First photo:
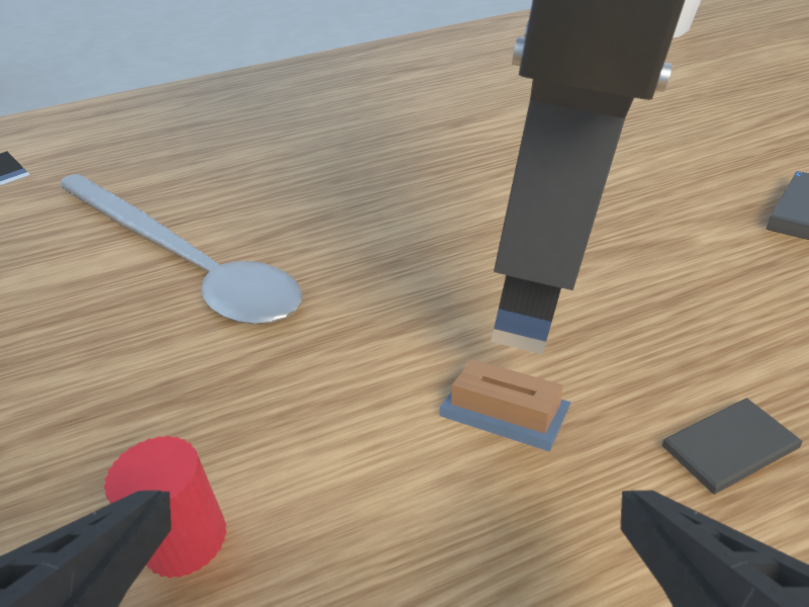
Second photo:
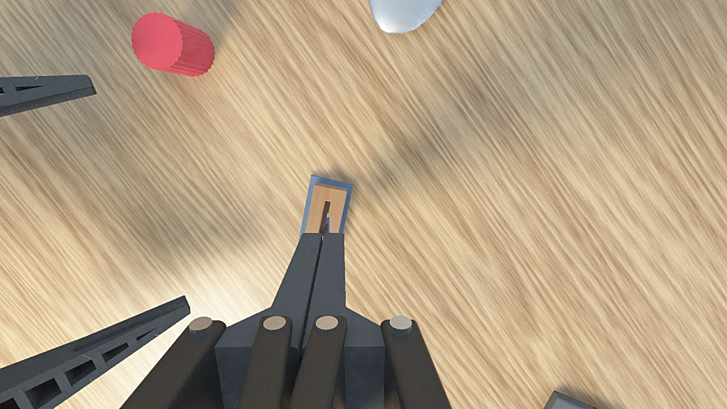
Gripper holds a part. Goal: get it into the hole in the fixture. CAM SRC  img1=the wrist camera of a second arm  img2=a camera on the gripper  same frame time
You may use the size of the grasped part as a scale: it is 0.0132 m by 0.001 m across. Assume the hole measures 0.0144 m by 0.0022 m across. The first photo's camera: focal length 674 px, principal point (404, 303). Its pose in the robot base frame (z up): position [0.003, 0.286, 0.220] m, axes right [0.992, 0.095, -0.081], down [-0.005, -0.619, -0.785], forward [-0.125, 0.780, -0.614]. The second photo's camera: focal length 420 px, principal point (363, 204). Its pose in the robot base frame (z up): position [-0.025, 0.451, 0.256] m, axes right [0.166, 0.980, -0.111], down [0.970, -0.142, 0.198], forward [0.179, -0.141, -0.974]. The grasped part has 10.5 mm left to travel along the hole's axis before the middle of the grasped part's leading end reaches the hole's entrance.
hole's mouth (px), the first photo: (507, 384)
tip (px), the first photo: (516, 346)
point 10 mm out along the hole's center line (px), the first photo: (510, 352)
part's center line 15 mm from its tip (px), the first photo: (529, 297)
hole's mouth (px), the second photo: (324, 218)
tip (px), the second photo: (329, 229)
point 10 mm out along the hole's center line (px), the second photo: (323, 225)
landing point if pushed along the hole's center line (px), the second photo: (330, 221)
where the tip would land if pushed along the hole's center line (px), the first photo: (513, 380)
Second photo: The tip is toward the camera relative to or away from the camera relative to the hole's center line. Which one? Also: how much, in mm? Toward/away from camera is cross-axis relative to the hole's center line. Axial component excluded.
away, 1.0 mm
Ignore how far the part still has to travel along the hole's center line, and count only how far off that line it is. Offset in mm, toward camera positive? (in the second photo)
-1.0 mm
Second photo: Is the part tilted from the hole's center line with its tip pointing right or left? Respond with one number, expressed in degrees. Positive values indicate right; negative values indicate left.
+2
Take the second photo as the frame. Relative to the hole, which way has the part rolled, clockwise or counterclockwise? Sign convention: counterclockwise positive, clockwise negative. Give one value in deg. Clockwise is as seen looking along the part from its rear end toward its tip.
+13
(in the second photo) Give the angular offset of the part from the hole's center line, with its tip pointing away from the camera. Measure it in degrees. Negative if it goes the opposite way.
-8
